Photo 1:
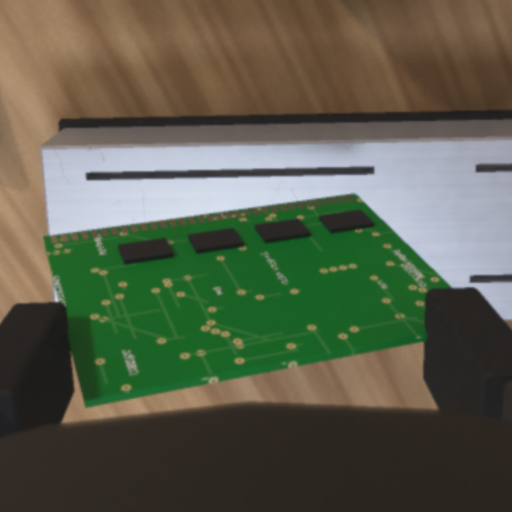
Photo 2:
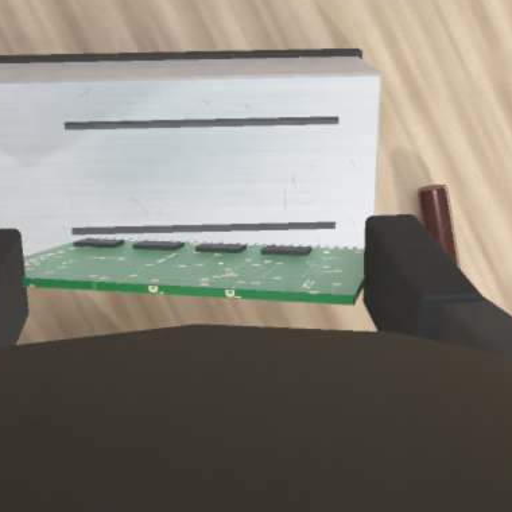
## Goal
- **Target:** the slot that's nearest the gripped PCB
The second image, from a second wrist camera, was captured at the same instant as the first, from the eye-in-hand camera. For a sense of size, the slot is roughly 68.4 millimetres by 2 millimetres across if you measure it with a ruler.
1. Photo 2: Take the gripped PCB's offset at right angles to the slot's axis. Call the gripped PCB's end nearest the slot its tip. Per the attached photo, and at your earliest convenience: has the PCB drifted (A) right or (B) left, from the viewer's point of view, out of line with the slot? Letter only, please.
A

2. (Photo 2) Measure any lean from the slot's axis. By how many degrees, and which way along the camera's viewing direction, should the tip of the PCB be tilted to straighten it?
15° toward the camera

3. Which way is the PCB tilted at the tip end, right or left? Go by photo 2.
Right

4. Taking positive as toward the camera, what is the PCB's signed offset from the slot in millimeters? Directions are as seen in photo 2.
+3.9 mm

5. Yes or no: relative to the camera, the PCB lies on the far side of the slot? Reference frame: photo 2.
No
